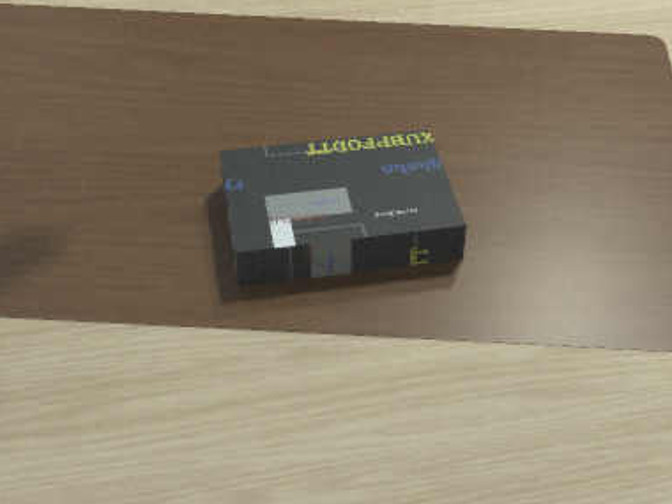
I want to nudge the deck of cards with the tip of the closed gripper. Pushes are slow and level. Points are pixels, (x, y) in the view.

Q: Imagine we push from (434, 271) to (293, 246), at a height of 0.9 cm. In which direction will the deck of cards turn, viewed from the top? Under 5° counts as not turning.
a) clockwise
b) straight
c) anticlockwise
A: a
